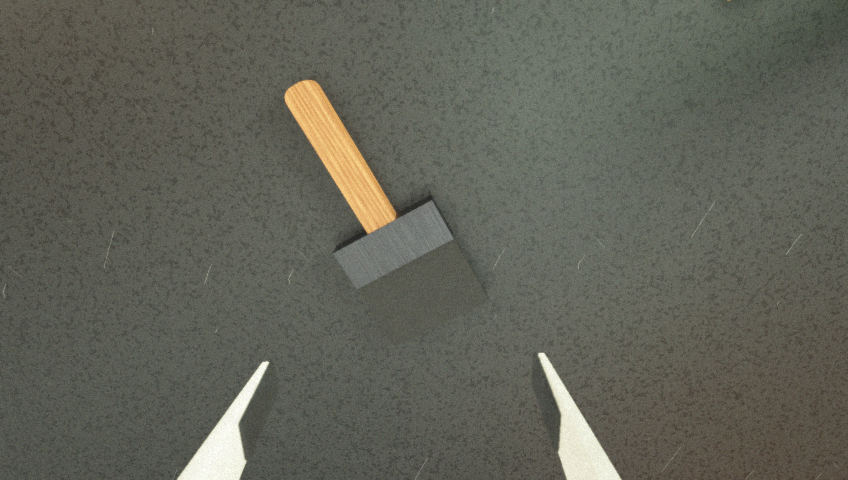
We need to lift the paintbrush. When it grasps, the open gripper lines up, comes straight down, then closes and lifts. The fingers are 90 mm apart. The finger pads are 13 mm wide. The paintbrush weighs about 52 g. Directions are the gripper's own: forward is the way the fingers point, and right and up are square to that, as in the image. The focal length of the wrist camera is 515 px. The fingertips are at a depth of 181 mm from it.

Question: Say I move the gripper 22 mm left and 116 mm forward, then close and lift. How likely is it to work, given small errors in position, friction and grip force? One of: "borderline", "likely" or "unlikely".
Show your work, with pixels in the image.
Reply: Open fingertips: [292, 258] and [451, 253]
Their height above the table: 18 mm
Way in: clear.
Between the pads: nothing. They close 5 mm short of it.
Answer: unlikely

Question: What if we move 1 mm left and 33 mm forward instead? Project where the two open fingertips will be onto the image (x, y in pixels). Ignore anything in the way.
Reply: [296, 329] and [514, 322]

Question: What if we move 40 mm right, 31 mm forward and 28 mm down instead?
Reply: [397, 386] and [608, 380]

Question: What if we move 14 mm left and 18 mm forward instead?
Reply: [253, 349] and [486, 342]

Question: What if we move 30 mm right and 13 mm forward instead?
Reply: [365, 353] and [605, 345]
